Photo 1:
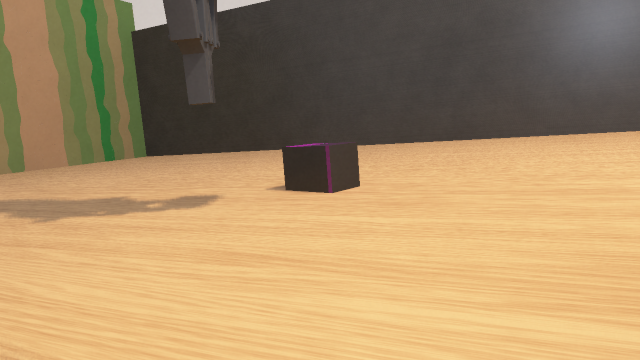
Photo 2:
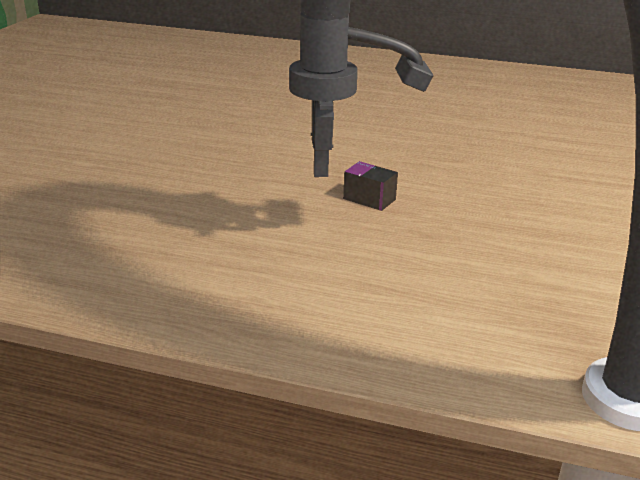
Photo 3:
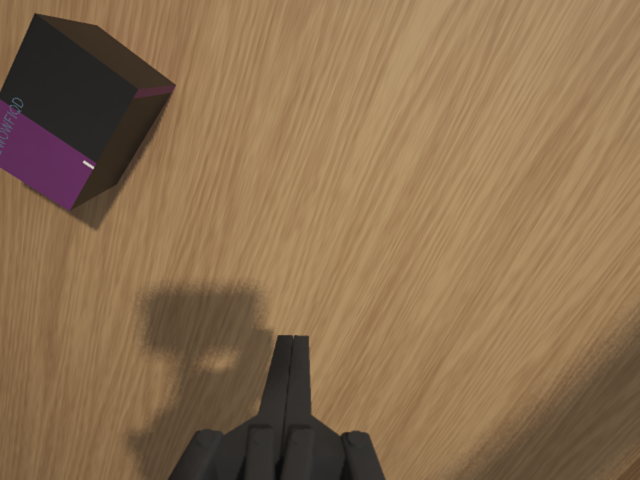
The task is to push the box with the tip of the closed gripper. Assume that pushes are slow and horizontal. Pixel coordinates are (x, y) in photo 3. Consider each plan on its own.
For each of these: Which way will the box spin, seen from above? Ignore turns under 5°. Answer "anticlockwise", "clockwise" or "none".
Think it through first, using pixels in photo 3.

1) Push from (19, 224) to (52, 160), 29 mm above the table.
Center of mass: (83, 115)
The line of the push goes through the center of mass.
That leaves almost no lever to turn it.
Answer: none

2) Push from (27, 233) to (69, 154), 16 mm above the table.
Center of mass: (83, 115)
The line of the push goes through the center of mass.
That leaves almost no lever to turn it.
Answer: none
